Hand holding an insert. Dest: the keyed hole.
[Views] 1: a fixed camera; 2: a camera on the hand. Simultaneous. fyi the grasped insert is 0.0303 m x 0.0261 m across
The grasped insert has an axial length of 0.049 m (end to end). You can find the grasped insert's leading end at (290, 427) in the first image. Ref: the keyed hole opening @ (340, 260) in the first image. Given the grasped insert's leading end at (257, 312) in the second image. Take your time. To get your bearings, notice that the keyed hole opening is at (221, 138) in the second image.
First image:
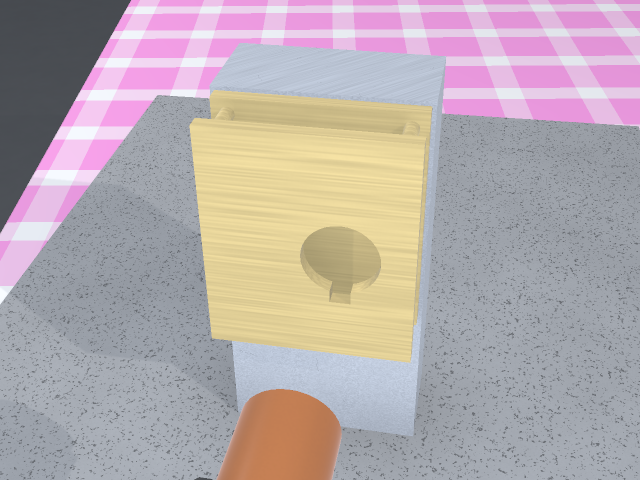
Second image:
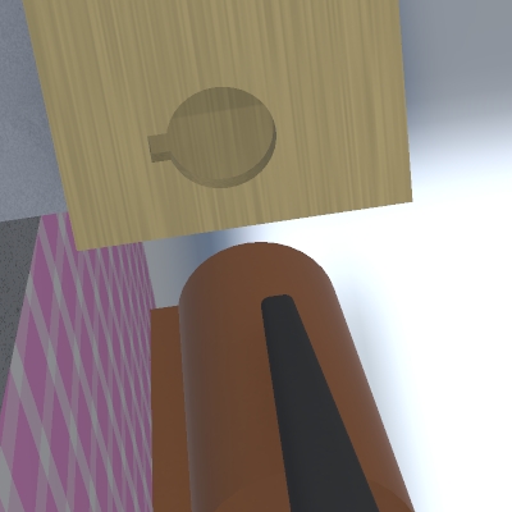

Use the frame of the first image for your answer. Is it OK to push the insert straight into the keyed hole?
Yes. It's lined up and straight, so slide it straight in.
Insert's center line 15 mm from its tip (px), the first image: (277, 473)
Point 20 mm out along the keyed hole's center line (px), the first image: (328, 299)
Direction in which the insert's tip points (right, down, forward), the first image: [0.19, -0.56, 0.81]
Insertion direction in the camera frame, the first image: [0.19, -0.56, 0.81]
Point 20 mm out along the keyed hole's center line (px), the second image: (228, 174)
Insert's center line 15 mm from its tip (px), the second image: (269, 370)
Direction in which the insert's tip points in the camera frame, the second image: [0.00, -0.35, 0.94]
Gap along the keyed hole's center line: 73 mm
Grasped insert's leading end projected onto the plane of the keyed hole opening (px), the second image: (221, 138)
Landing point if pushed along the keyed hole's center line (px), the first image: (340, 260)

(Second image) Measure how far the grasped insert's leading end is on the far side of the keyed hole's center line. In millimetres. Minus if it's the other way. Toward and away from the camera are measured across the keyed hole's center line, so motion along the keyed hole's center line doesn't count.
0
